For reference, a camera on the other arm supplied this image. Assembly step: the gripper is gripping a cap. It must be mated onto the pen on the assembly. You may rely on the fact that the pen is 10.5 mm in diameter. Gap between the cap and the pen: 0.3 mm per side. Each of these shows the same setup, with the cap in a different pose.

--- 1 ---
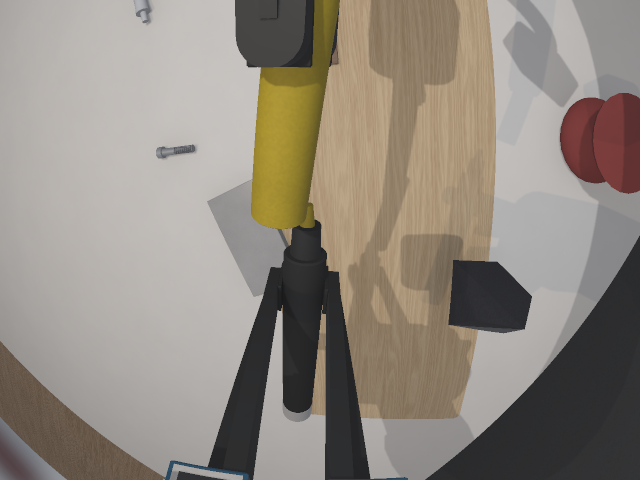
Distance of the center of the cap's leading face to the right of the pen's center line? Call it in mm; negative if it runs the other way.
-7.8

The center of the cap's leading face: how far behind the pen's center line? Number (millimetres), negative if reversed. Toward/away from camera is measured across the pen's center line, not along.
-28.4
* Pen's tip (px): (308, 204)
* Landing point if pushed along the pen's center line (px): (278, 250)

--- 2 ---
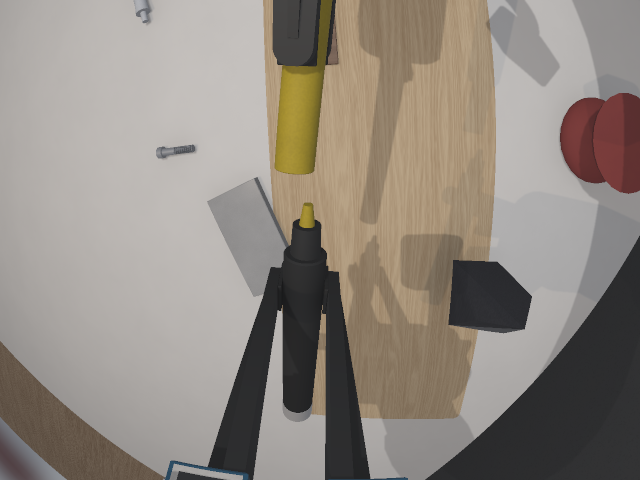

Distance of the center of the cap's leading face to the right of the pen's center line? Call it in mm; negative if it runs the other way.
-5.0

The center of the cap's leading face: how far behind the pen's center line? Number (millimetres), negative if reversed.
5.8
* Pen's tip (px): (308, 204)
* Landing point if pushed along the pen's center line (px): (293, 196)

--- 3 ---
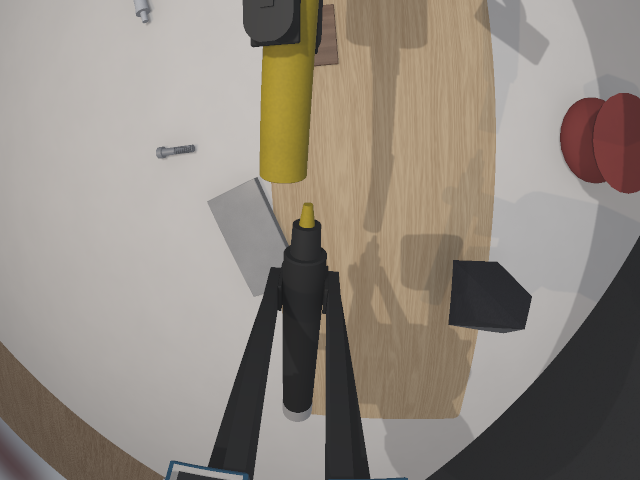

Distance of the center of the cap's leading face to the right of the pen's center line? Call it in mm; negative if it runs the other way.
-7.8

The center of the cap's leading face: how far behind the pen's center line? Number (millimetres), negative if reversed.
-10.9
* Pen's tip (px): (308, 204)
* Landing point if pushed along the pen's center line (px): (282, 218)

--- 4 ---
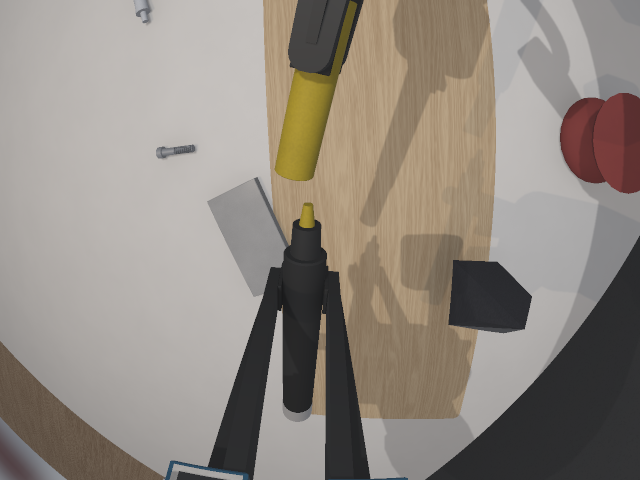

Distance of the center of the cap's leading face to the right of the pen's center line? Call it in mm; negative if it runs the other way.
-5.1

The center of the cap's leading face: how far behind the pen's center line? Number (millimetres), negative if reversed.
6.0
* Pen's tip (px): (308, 204)
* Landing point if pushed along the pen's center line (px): (293, 196)

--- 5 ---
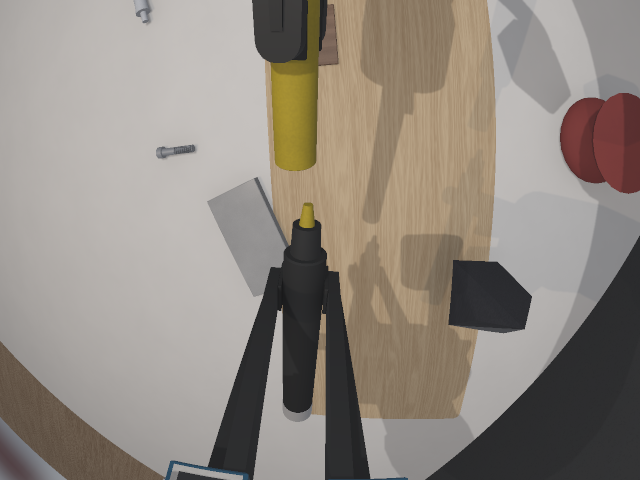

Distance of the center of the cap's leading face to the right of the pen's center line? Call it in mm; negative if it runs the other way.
-4.7

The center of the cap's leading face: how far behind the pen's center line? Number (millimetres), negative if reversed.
3.0
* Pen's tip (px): (308, 204)
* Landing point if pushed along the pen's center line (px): (293, 199)

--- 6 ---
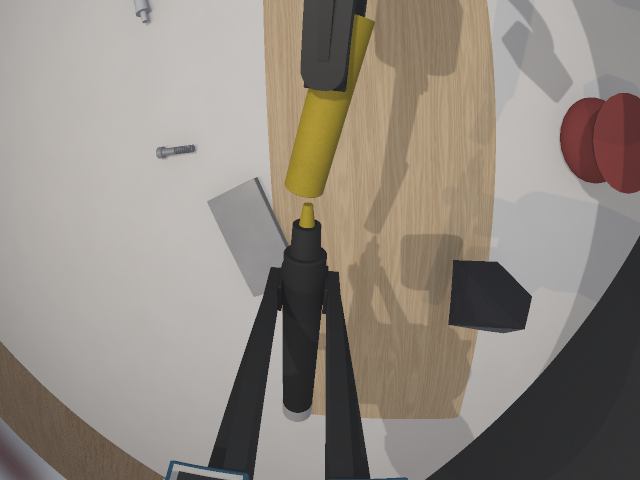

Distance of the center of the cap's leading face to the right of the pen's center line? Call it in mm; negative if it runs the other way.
-1.8

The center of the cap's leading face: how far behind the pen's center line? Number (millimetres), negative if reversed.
4.0
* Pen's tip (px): (308, 204)
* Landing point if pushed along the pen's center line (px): (303, 199)

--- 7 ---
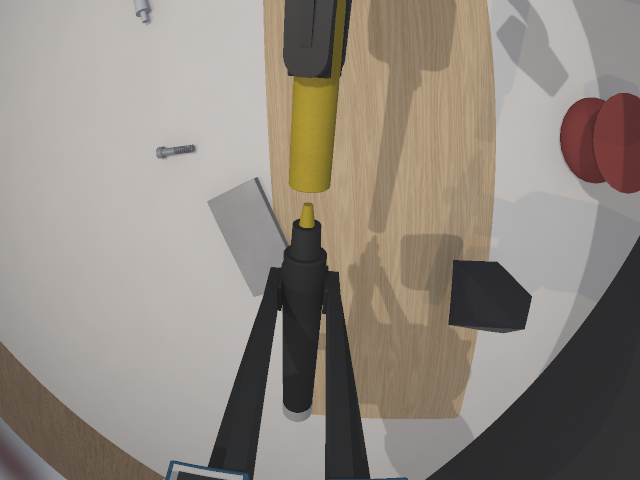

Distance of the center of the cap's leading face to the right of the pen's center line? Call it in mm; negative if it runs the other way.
0.0

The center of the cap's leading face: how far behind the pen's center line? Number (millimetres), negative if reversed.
0.0
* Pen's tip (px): (308, 204)
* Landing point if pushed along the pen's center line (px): (308, 204)

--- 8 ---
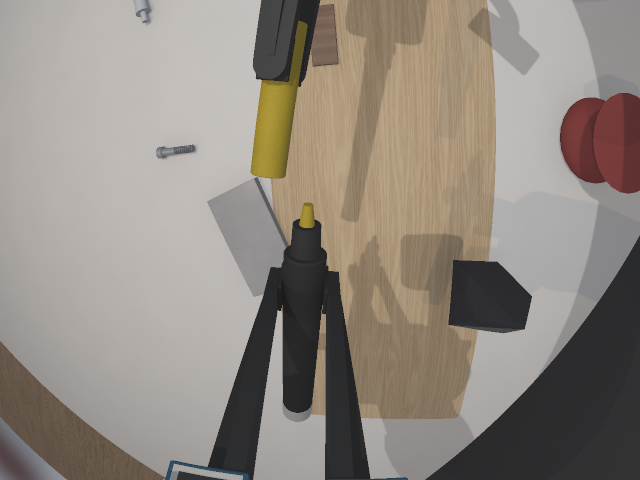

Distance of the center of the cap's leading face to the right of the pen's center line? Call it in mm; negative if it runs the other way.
-14.1

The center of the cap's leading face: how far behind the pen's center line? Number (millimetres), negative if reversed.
19.2
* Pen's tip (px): (308, 204)
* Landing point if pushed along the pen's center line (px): (267, 181)
